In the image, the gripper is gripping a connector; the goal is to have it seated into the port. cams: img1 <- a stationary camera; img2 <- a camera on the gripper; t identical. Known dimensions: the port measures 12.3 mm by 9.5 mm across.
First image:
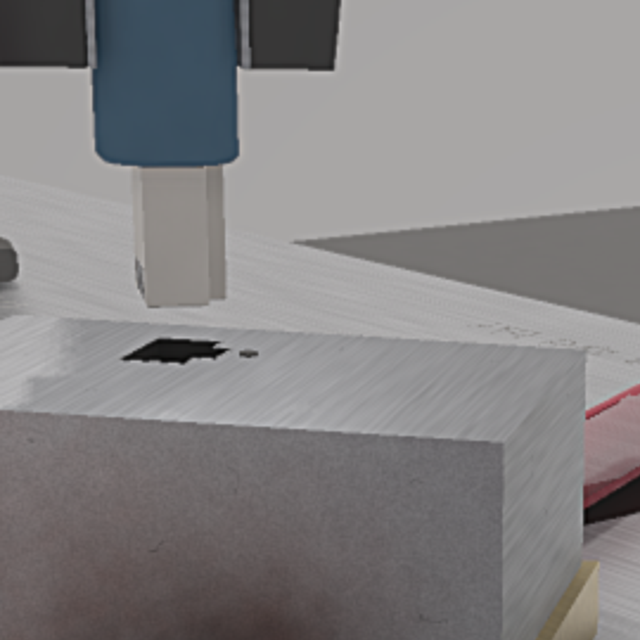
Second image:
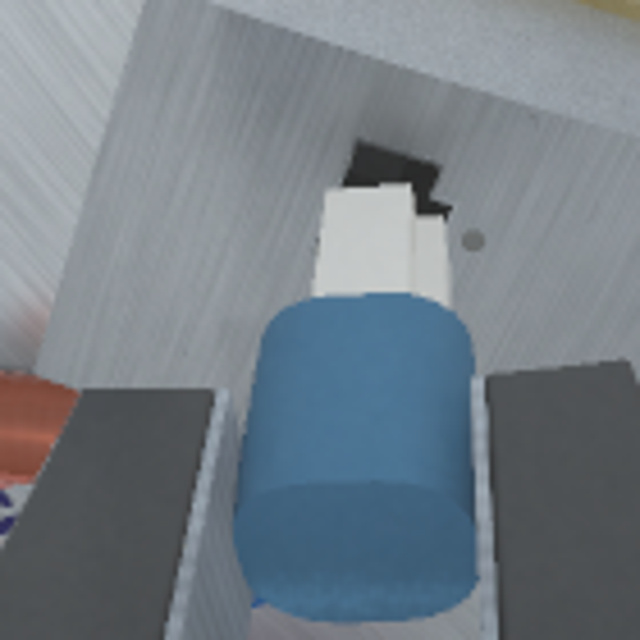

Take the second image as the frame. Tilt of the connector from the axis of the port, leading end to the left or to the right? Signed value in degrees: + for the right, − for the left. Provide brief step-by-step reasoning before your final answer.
Leading end at (377, 244)
30 mm back along its center line: (359, 518)
If it were straight, that would be at (361, 516)
The difference has a component of 1.5 px to the left
At about 16.7 px/mm, that's 1.5 / 16.7 = 0.1 mm
Its tail end leans asin(0.1 / 30) = 0° that way
Final answer: 0

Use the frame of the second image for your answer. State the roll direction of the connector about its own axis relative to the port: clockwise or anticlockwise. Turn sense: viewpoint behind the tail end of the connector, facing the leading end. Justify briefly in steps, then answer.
Across its leading end, its midline runs from (322, 247) to (432, 240)
Matched to the port, that would run from (324, 228) to (429, 259)
So it's rolled about 26° anticlockwise
Final answer: Anticlockwise

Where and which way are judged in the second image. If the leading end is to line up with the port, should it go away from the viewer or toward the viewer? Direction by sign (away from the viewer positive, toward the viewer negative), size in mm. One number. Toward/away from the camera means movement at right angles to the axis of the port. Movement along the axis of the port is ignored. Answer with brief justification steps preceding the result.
The second image: leading end at (377, 244), port at (376, 211)
The first image: leading end at (172, 297), port at (171, 350)
Let g be the gap along the axis, d the offset away from the second image's camera, and s the offset to the right in the second image
s ≈ 0.2 mm
In the second image it looks 2.7 mm out along the axis: 0.56 g + 0.83 d = 2.7
In the first image it looks 5.8 mm out along the axis: 0.98 g - 0.2 d - 0.01 s = 5.8
Solving: g = 5.8 mm, d = -0.7 mm
Final answer: 0.7

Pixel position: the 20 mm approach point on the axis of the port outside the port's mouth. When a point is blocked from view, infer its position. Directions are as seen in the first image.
(165, 166)

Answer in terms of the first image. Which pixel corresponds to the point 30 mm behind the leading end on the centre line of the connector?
(162, 14)

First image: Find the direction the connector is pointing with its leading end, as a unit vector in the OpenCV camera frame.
[-0.04, 0.95, 0.30]

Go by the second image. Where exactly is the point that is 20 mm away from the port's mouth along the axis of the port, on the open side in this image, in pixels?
(366, 363)

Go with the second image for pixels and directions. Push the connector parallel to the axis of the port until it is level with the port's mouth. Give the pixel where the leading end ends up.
(379, 205)

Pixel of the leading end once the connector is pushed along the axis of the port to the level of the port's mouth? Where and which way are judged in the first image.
(174, 349)
